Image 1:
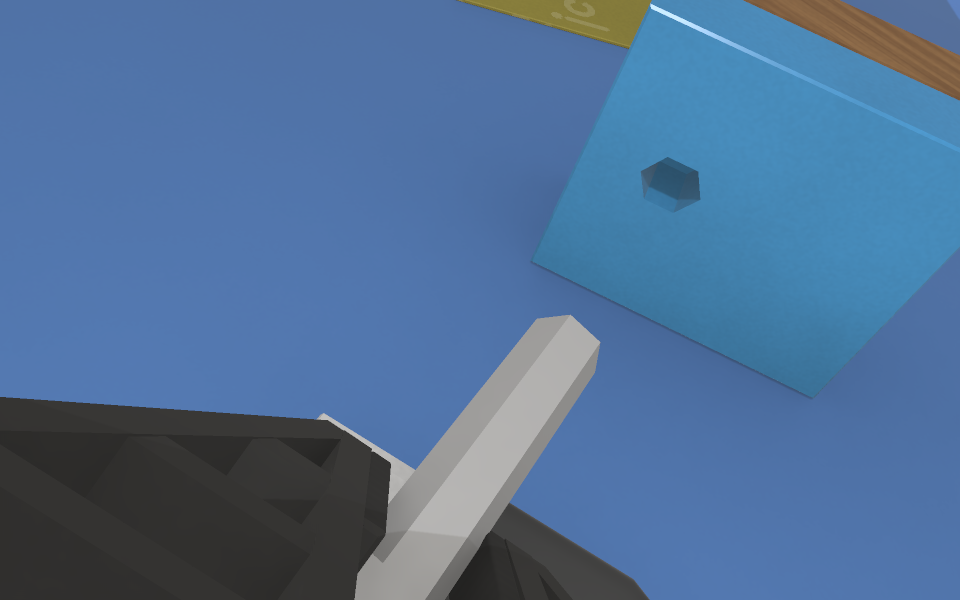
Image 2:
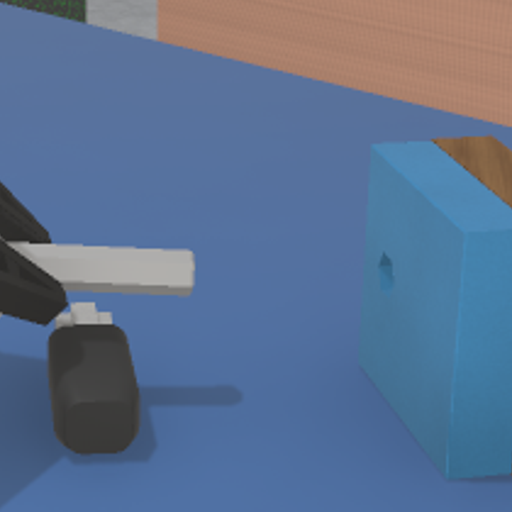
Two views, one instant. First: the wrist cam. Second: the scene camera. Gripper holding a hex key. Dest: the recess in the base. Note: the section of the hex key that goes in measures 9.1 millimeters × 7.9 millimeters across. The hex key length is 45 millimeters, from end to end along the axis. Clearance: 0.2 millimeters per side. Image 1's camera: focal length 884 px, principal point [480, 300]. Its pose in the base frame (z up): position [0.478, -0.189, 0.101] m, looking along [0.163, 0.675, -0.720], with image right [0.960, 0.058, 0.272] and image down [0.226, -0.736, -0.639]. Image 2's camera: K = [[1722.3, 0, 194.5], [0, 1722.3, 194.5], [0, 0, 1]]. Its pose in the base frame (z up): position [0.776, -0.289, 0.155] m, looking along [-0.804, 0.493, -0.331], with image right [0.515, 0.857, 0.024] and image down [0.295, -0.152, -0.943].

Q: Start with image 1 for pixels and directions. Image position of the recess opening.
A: [670, 185]

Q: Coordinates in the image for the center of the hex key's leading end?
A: [567, 342]

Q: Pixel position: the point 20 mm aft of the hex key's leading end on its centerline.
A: [486, 454]

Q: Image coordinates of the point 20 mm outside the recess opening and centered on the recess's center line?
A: [639, 268]

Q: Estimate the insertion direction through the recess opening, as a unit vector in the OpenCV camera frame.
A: [0.35, -0.63, 0.69]

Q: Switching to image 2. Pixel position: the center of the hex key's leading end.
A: [192, 273]

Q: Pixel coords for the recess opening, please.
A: [386, 275]

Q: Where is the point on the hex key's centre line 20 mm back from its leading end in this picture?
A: [91, 269]

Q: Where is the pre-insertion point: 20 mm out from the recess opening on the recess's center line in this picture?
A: [290, 281]

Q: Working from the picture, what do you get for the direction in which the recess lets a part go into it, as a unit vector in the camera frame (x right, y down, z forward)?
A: [0.97, -0.05, 0.22]

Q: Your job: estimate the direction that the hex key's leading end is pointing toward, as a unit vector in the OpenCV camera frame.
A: [0.99, 0.05, 0.09]

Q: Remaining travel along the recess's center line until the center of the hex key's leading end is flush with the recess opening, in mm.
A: 38.8 mm

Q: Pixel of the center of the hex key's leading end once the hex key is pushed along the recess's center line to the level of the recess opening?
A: [378, 261]

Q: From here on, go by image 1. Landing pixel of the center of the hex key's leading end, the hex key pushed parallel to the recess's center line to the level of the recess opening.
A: [642, 165]

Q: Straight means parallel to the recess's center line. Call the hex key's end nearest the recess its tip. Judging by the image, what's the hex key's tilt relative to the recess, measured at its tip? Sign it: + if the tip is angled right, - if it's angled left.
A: 9°

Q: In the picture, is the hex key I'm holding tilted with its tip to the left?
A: No

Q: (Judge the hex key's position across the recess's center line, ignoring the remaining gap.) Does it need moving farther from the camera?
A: Yes.

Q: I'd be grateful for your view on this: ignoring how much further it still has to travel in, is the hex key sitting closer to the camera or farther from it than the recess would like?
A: closer

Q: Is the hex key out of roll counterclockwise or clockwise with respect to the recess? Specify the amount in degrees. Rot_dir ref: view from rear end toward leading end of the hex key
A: 14 degrees clockwise

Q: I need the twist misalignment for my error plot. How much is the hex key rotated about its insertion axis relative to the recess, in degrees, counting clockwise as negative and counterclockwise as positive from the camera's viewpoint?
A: -14°

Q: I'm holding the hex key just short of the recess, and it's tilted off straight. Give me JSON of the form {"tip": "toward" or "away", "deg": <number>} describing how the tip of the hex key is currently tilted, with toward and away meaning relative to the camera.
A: {"tip": "away", "deg": 4}

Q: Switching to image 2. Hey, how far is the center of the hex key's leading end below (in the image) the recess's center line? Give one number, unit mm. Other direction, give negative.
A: -2.9

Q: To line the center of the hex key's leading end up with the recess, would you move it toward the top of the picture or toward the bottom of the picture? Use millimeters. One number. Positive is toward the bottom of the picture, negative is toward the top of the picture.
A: 2.9

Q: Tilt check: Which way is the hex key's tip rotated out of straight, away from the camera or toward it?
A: The tip is rotated 7° toward the camera.
